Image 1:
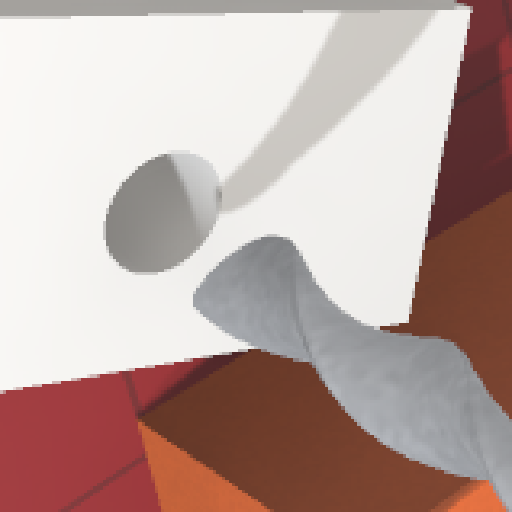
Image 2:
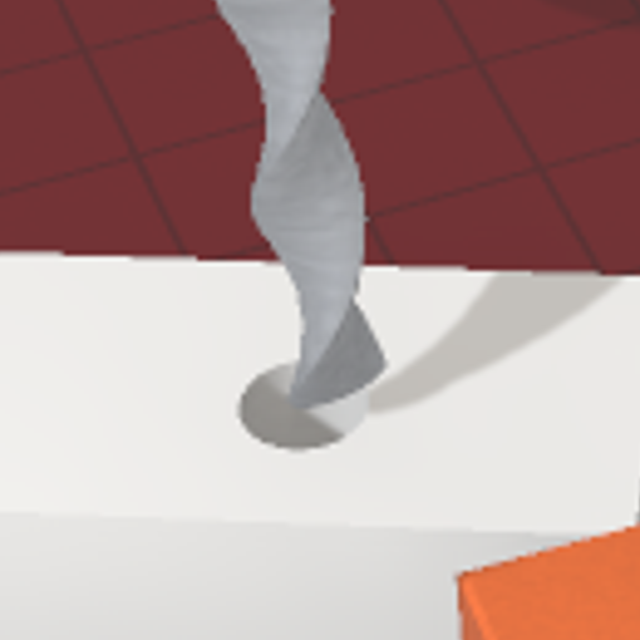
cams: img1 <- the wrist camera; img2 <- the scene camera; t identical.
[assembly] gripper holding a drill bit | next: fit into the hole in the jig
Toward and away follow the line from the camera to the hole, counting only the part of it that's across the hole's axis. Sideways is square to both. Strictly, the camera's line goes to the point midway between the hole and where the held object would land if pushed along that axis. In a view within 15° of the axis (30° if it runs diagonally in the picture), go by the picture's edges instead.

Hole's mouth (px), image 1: (164,213)
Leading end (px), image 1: (237,271)
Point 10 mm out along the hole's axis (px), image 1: (242,258)
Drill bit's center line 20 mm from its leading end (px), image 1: (394,376)
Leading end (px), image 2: (337,381)
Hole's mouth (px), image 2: (304,404)
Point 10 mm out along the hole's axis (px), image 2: (293,306)
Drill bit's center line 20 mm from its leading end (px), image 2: (303,180)
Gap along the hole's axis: 5 mm
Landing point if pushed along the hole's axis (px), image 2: (342,435)
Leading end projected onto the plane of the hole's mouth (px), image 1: (195,247)
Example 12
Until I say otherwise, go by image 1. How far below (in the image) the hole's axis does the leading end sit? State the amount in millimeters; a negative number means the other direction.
1
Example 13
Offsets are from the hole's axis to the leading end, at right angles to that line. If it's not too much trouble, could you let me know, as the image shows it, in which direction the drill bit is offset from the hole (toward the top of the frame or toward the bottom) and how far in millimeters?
Toward the bottom of the frame, 1 mm
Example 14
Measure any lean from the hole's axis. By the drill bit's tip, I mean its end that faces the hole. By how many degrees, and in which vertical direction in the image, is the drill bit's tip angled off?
2° up
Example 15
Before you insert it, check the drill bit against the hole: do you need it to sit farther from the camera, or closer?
Closer
